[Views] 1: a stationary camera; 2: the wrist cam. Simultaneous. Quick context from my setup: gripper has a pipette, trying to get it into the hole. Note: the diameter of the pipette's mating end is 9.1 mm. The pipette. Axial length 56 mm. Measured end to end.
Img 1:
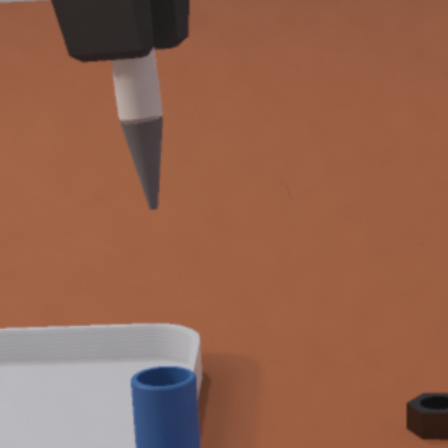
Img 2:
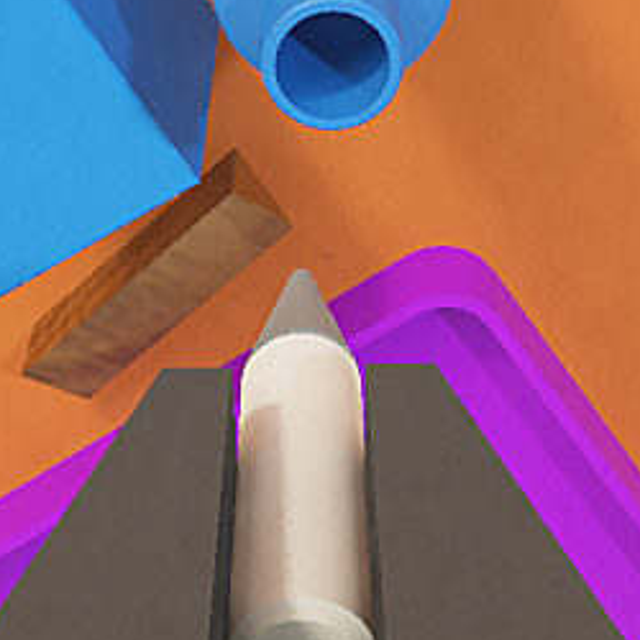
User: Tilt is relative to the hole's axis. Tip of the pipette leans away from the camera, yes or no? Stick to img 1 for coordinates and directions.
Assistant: No

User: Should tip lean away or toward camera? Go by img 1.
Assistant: away

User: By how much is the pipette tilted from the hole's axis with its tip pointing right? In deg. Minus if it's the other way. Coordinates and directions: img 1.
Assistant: 3.9

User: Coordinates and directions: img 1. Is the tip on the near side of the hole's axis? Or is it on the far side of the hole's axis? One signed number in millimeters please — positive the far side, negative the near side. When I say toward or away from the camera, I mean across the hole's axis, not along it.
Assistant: -4

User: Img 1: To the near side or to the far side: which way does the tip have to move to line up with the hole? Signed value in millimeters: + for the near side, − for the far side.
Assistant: -4
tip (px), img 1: (153, 208)
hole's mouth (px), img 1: (163, 376)
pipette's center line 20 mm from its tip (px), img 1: (140, 115)
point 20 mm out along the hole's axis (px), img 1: (157, 291)
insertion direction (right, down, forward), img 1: [0.07, 0.93, 0.36]
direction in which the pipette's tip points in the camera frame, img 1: [0.14, 0.94, 0.30]
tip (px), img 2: (301, 278)
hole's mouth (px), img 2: (332, 66)
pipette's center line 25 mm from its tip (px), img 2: (301, 418)
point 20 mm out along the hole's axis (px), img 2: (332, 152)
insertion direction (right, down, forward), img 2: [0.03, -0.60, 0.80]
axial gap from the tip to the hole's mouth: 39 mm
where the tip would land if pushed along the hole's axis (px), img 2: (306, 87)
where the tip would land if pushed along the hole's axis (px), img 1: (165, 382)

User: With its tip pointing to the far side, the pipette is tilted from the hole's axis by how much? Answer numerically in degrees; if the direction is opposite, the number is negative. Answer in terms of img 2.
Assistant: 5.2

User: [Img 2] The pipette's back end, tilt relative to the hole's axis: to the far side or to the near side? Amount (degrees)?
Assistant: 5.2 deg to the near side
